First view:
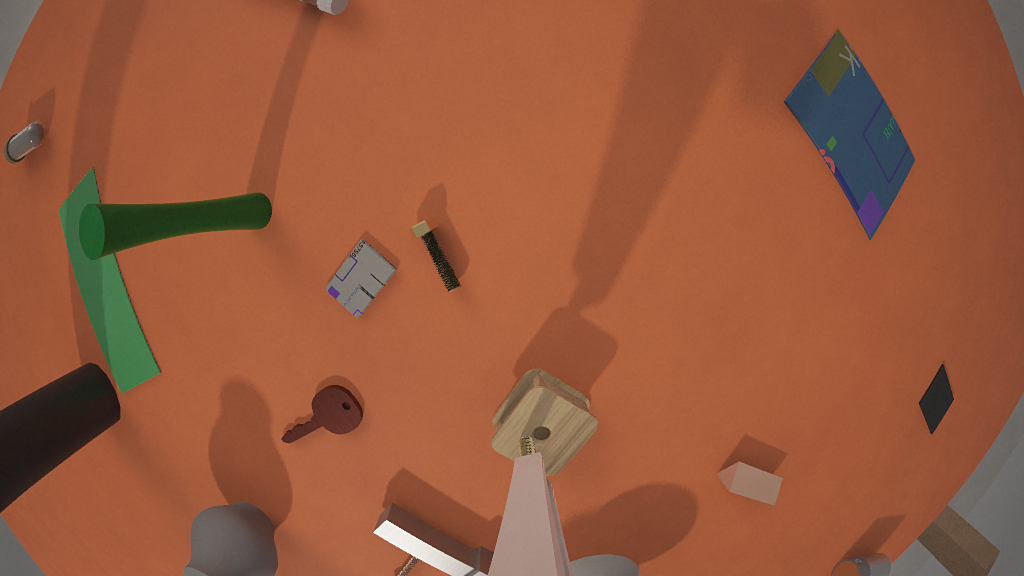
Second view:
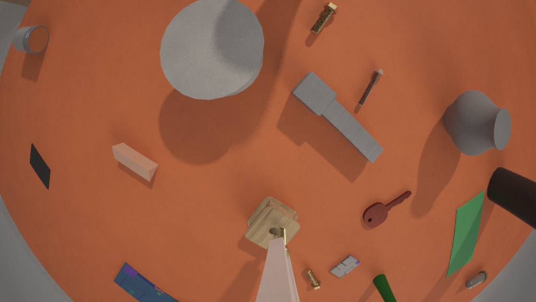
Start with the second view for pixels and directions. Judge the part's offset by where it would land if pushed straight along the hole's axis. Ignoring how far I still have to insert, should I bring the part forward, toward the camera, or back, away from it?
I should bring it back.
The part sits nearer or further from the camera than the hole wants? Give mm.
Nearer, 2 mm.
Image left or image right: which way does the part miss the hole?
Image right
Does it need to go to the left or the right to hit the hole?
left
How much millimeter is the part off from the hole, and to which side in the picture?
6 mm to the right
